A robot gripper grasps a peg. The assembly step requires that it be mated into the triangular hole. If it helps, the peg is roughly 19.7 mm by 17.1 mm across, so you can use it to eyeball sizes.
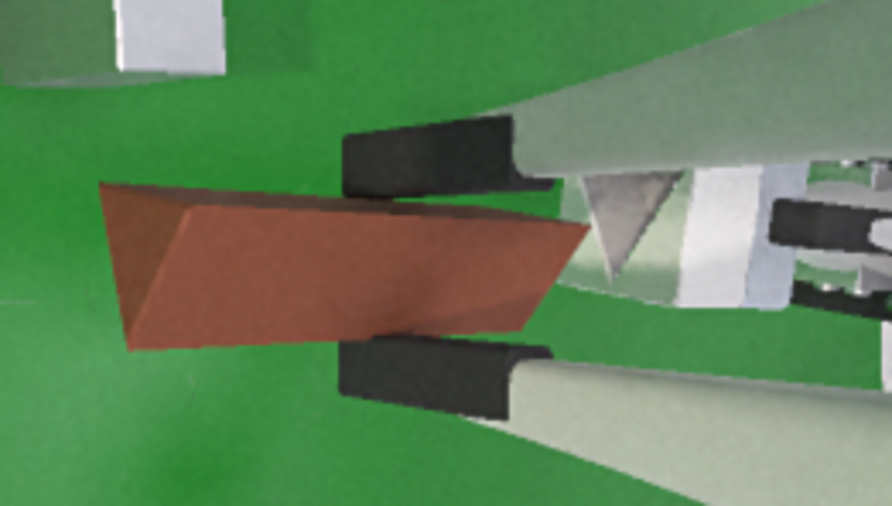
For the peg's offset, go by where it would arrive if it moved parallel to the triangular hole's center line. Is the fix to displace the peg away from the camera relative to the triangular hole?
Yes
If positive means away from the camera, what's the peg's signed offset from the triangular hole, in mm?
-8 mm
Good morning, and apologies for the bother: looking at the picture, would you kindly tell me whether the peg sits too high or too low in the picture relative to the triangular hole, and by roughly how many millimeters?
Too low, by 9 mm
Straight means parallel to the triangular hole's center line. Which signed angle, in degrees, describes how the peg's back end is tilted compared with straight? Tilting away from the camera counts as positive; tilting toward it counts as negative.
-5°
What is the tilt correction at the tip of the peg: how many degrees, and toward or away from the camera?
5° toward the camera
